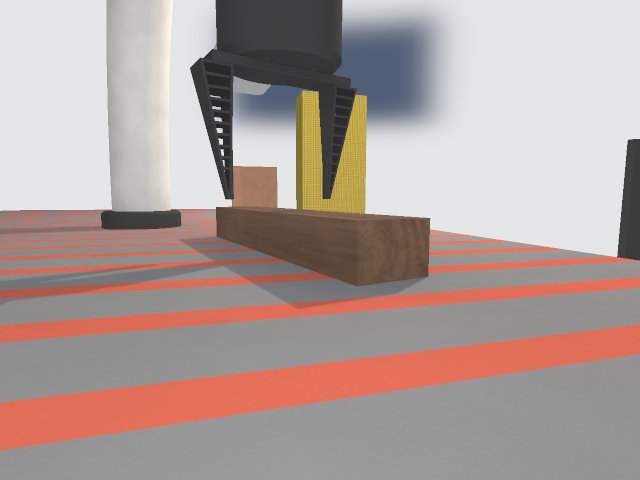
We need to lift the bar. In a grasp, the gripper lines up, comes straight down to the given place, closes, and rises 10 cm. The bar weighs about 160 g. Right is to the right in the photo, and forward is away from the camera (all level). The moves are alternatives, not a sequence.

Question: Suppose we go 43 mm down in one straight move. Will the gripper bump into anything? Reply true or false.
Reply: true

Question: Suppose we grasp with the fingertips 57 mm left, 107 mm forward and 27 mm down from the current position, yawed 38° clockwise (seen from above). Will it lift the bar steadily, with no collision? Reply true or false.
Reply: false

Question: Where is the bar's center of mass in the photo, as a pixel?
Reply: [287, 230]
